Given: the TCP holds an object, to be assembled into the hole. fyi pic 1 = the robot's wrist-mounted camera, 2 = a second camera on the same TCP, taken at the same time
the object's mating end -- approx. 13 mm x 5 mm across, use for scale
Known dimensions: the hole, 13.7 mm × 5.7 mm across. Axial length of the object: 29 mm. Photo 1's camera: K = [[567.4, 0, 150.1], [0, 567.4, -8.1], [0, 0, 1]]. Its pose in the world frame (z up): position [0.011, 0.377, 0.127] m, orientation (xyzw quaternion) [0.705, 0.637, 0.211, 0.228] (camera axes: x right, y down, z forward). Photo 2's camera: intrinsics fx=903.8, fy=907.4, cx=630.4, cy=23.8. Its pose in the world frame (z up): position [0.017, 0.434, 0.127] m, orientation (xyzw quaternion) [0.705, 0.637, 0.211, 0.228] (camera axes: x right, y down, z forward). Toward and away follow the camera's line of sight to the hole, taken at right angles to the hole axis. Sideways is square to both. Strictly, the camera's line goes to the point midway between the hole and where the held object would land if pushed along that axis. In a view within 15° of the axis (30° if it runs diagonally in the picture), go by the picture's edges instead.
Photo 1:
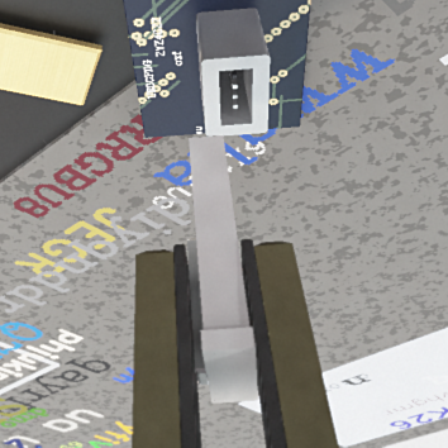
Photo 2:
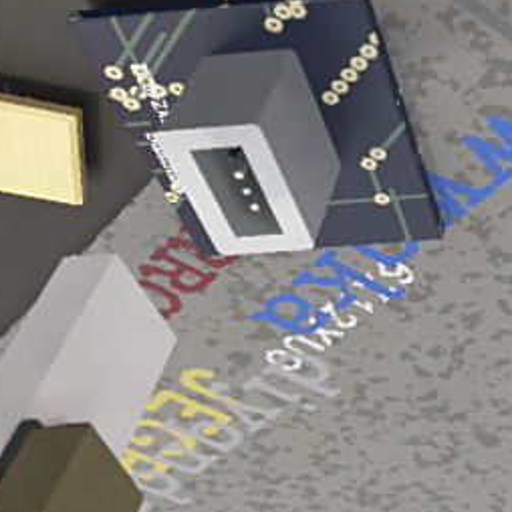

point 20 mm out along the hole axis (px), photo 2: (162, 358)
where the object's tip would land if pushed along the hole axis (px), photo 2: (181, 190)
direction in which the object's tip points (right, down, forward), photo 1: [-0.01, -0.59, 0.81]
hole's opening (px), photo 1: (236, 98)

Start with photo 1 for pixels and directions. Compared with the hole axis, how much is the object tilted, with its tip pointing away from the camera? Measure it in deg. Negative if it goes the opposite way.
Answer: 0
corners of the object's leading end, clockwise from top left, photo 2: (65, 254), (117, 249), (178, 335), (130, 339)
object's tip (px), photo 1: (208, 162)
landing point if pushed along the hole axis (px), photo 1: (201, 96)
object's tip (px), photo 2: (124, 296)
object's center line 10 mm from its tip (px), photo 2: (72, 393)
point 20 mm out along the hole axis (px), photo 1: (254, 201)
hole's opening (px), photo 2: (238, 193)
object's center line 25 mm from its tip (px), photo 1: (228, 341)

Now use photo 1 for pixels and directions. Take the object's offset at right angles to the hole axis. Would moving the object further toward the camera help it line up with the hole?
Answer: No

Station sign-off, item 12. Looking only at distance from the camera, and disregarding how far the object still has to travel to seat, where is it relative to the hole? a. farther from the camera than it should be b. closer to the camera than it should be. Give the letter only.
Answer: b

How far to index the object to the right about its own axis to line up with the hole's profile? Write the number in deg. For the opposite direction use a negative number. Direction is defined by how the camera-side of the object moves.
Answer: 2
